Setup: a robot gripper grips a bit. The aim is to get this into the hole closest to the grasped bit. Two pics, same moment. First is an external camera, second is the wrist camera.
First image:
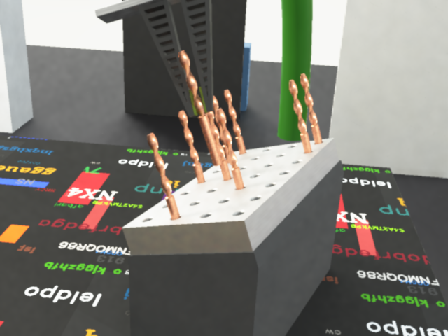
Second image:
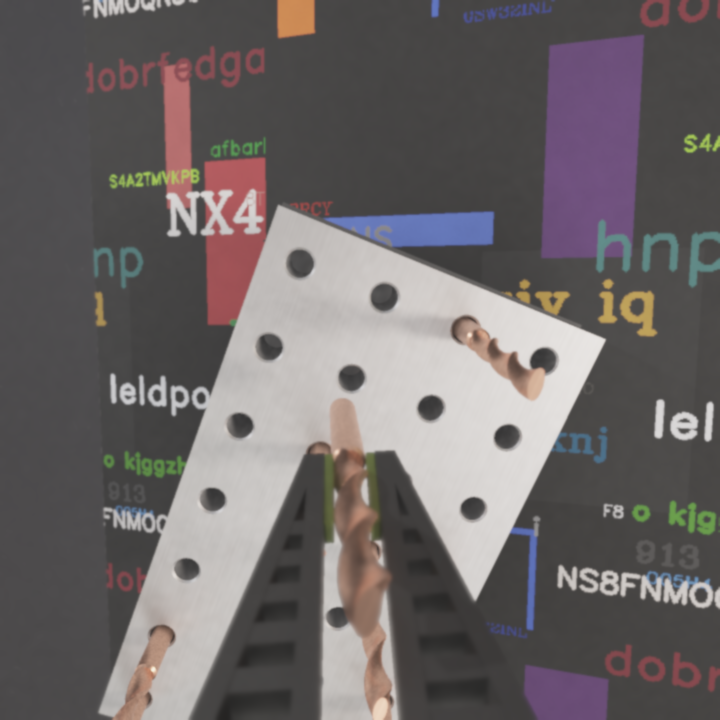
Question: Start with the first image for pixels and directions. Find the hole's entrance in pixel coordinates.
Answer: (224, 200)
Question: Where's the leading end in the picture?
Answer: (218, 164)
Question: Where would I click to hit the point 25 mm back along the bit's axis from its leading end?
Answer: (208, 133)
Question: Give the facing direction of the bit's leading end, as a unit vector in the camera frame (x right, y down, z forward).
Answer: [0.30, 0.92, 0.26]
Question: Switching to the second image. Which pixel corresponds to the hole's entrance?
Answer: (351, 378)
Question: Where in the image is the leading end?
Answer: (342, 409)
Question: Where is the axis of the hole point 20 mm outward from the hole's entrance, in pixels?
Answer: (352, 396)
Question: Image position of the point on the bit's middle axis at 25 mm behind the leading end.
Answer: (346, 440)
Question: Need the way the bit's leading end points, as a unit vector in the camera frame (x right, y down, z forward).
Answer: [-0.08, -0.20, 0.98]
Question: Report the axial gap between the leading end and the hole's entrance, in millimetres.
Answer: 28 mm
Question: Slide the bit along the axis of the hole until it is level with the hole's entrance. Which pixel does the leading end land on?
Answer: (342, 382)
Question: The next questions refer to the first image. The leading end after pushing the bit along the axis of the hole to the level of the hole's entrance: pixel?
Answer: (228, 199)
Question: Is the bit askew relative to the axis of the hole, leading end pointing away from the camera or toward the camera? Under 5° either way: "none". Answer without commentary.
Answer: none
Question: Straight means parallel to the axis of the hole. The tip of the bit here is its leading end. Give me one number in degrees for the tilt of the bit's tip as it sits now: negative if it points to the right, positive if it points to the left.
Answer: -2°
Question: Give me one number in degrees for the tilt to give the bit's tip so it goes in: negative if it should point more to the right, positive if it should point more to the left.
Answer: +2°
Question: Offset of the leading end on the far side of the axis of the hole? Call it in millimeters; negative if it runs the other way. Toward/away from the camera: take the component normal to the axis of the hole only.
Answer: 1
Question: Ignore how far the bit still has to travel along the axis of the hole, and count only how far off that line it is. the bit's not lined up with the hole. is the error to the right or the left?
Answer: to the right
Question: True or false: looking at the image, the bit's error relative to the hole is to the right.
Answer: True
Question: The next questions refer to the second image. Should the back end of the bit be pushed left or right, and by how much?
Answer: Left, 2°
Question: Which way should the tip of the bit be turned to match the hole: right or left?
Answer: Right
